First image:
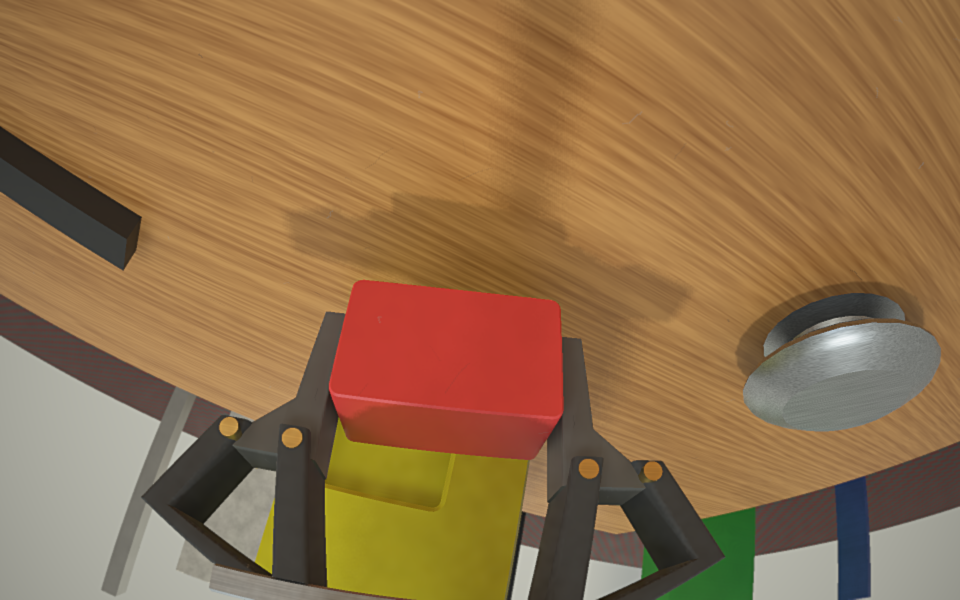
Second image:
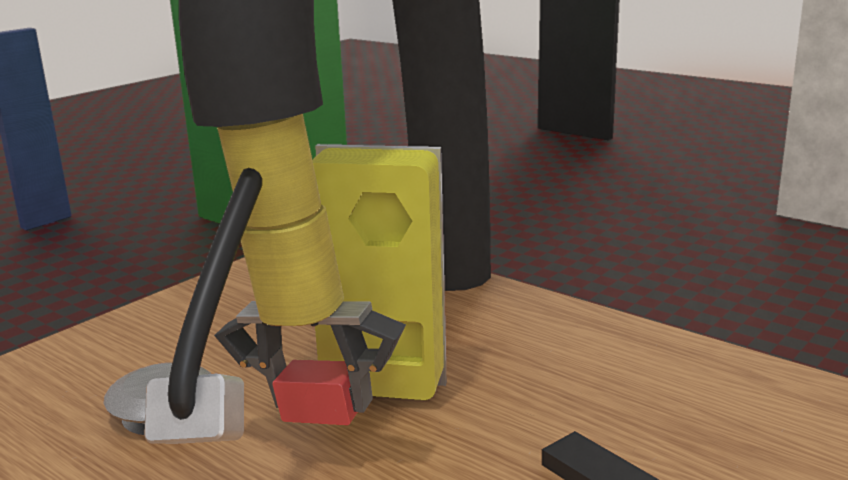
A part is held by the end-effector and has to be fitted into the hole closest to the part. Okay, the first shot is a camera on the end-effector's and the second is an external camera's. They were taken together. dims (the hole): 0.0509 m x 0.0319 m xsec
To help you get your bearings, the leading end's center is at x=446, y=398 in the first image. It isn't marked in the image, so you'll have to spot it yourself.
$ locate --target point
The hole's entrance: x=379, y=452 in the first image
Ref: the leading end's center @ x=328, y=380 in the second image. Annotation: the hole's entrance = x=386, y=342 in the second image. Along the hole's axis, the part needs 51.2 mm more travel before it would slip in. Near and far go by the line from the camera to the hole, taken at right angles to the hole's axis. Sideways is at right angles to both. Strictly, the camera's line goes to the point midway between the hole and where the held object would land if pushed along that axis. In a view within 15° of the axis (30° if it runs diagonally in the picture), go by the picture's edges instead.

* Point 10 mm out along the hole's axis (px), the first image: x=374, y=443
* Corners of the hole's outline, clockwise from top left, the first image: x=329, y=401, x=456, y=424, x=438, y=507, x=304, y=477
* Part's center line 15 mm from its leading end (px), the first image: x=448, y=372
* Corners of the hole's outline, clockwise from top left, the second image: x=351, y=320, x=420, y=324, x=421, y=363, x=353, y=359
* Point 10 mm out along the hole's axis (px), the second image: x=383, y=348
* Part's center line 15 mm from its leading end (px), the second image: x=319, y=392
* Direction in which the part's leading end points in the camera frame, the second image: [0.31, -0.39, 0.87]
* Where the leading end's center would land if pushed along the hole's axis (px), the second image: x=348, y=344
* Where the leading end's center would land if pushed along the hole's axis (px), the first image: x=458, y=457
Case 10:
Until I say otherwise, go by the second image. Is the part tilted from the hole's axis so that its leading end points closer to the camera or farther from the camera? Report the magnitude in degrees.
5° closer
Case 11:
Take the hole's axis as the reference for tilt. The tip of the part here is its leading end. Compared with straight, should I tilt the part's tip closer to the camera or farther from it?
Farther from the camera.
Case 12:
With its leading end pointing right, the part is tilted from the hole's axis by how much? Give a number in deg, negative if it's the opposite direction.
5
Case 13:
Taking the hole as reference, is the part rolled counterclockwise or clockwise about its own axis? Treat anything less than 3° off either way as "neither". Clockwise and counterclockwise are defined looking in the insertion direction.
Counterclockwise
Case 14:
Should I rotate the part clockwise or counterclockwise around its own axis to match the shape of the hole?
Clockwise
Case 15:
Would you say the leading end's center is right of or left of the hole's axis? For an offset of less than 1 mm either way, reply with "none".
Left
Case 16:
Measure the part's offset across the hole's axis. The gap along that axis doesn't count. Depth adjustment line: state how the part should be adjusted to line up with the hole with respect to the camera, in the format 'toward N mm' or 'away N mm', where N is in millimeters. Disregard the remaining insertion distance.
toward 16.4 mm
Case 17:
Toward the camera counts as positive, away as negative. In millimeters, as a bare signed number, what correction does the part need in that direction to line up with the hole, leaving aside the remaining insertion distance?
16.4
